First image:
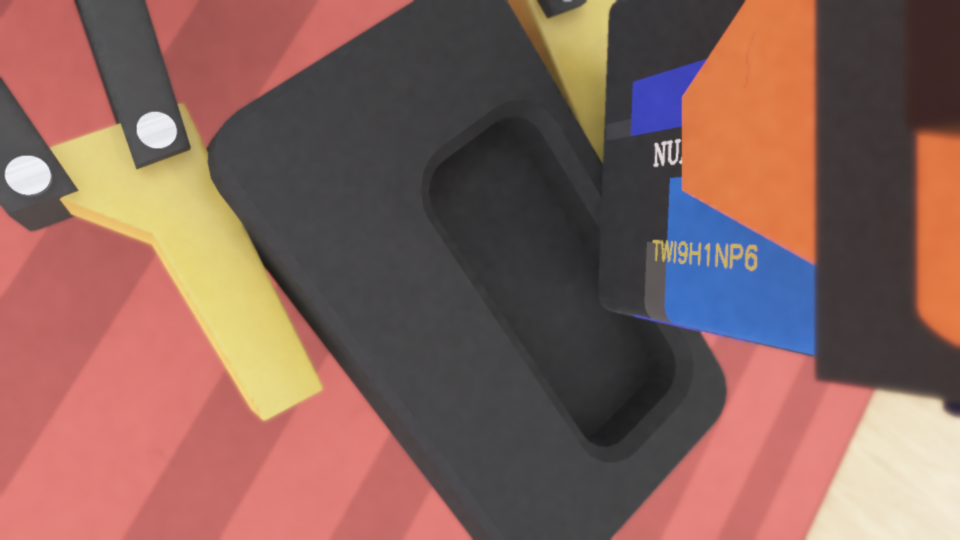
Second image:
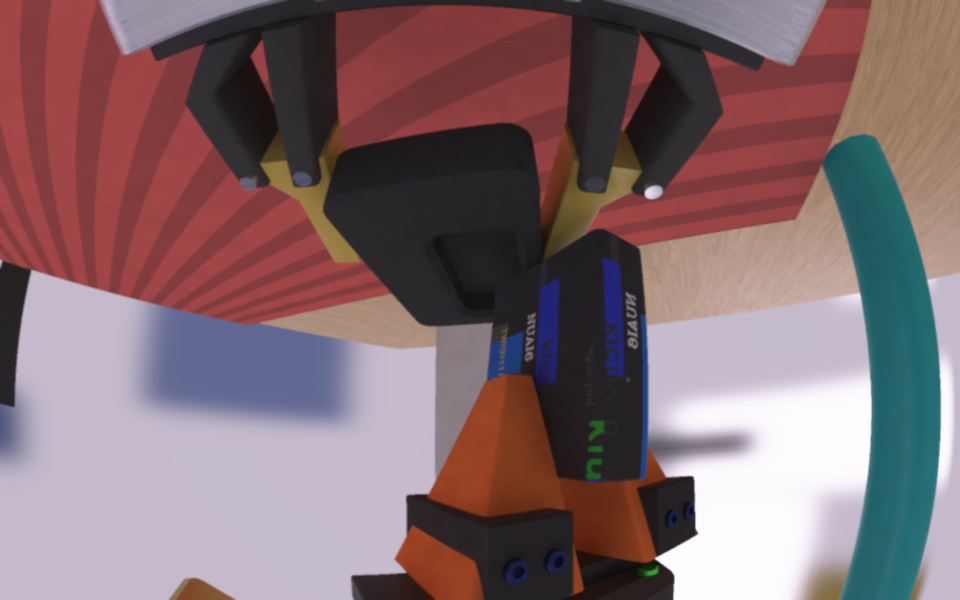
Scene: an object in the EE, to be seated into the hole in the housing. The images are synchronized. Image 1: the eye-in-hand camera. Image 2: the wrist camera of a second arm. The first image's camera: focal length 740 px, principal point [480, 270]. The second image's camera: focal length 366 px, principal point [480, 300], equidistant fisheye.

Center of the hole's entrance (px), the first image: [570, 287]
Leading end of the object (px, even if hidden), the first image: [647, 158]
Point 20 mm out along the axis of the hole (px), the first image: [657, 290]
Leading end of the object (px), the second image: [559, 272]
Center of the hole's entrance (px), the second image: [485, 283]
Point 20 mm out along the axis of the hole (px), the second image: [486, 347]
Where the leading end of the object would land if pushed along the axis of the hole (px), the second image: [558, 264]
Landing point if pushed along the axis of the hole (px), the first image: [636, 161]
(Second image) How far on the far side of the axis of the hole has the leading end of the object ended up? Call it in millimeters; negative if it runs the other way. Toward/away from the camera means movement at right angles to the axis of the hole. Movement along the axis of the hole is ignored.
-8.9
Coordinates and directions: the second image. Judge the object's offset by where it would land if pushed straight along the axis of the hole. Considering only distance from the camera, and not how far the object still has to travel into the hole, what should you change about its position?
Move it farther from the camera
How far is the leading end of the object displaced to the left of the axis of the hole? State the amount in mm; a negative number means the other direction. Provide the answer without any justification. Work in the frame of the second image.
-21.7
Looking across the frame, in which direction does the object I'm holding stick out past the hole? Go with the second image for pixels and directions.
To the right.
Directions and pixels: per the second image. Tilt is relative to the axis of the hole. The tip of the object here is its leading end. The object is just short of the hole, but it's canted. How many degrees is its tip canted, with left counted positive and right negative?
-7°
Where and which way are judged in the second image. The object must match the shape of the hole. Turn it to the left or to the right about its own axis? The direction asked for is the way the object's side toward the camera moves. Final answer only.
Left
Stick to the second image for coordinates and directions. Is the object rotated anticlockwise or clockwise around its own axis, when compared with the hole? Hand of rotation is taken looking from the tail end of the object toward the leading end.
Clockwise
